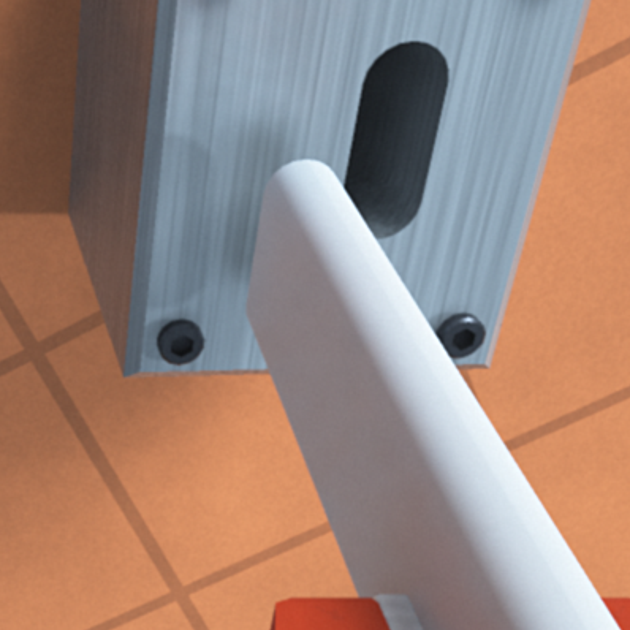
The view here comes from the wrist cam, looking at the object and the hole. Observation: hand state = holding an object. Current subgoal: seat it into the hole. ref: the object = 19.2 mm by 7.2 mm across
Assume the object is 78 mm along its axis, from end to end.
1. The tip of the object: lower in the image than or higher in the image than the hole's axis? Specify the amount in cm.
Lower, 0.84 cm
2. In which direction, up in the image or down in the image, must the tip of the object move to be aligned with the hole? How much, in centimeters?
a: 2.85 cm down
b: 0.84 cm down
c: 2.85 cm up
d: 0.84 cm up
d
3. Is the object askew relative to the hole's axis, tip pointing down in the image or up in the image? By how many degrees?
Up, 2°
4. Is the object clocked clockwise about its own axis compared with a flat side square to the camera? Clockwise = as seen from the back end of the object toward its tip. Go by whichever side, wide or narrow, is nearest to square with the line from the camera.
Yes
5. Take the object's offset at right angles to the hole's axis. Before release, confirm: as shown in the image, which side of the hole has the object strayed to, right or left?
Left
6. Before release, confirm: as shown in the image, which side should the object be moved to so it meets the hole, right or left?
Right
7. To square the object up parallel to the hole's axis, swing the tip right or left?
Left
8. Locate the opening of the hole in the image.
(392, 144)
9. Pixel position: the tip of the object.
(287, 245)
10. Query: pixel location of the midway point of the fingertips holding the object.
(449, 625)
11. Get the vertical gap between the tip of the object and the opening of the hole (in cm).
0.54 cm
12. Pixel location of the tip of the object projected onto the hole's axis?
(411, 163)
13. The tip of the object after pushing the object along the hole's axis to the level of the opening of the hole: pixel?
(273, 224)
